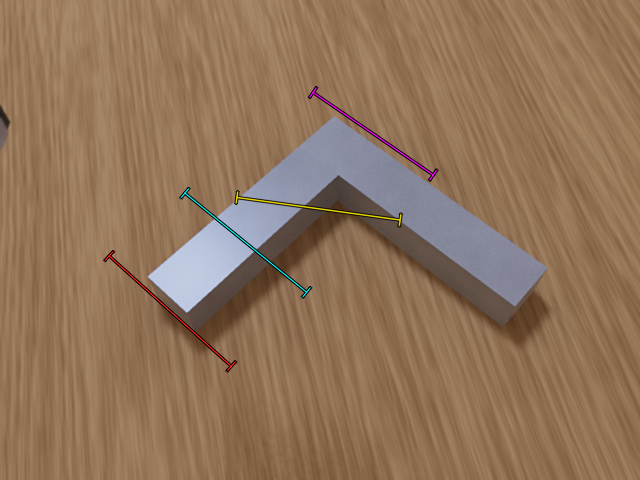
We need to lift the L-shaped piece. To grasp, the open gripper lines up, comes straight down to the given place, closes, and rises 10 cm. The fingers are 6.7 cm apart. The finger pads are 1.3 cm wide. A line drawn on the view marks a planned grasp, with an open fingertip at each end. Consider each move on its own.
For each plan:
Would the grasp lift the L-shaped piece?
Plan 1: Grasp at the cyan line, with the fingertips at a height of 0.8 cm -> Yes
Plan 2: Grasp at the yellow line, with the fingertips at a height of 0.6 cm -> No
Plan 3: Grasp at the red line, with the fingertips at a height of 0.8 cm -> Yes
